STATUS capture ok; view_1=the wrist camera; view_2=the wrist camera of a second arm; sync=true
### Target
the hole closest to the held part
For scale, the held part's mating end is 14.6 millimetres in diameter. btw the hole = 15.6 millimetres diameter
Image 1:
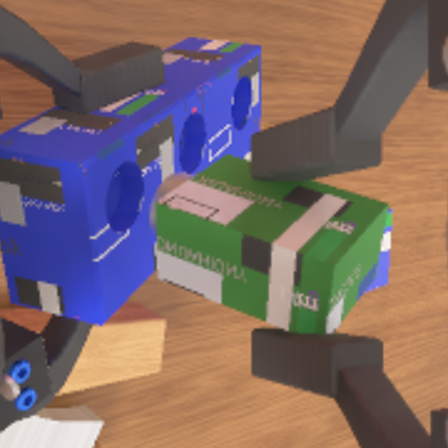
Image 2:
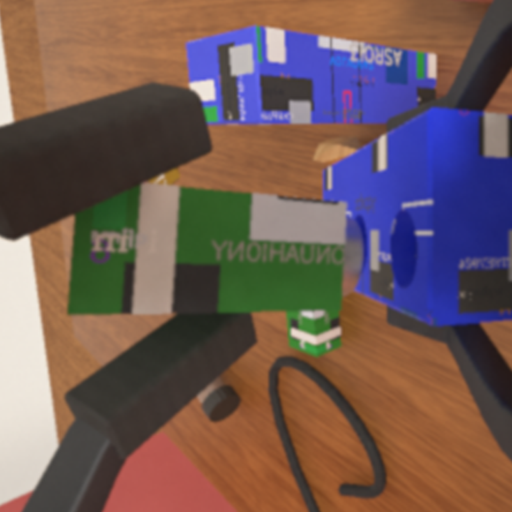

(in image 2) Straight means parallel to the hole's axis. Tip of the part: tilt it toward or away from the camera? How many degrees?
Toward, 9°
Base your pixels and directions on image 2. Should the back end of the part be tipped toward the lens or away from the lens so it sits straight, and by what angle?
Away from the lens, 9°
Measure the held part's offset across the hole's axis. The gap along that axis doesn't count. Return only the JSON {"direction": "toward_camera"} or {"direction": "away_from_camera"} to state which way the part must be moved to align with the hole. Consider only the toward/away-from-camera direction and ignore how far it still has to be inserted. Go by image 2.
{"direction": "away_from_camera"}
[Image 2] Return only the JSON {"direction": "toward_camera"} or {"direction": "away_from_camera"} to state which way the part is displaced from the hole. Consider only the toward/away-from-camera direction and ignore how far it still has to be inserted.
{"direction": "toward_camera"}
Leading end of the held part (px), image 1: (170, 205)
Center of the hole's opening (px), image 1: (125, 197)
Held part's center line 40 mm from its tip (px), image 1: (349, 269)
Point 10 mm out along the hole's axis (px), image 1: (168, 205)
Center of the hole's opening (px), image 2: (402, 249)
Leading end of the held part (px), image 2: (347, 255)
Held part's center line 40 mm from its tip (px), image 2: (93, 245)
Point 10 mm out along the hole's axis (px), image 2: (353, 249)
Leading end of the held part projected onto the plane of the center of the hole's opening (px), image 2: (406, 254)
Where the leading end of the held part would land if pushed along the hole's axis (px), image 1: (120, 196)
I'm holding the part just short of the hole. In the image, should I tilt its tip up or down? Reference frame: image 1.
Down
